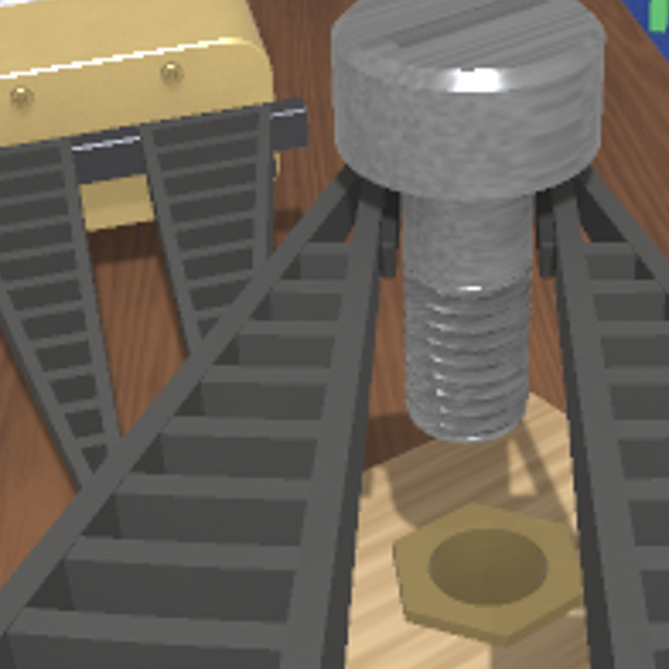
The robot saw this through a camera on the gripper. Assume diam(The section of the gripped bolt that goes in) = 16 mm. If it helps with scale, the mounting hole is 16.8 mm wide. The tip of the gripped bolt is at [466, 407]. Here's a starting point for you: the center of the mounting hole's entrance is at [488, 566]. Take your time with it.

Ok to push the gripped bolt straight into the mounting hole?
No. Swing the gripped bolt's upper end 3 degrees away from the viewer, pivoting on its tip. Shift the gripped bolt 3.0 mm to the right and 1.2 mm away from the viewer. Then guide it straight in.
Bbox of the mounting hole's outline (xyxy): [428, 528, 547, 606]
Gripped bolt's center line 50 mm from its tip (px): [468, 52]
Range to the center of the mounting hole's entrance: 20.3 cm
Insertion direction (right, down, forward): [0.00, 0.94, 0.35]
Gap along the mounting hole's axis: 28.6 mm
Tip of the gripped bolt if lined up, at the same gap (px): [490, 402]
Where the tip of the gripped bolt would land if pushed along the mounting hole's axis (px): [467, 571]
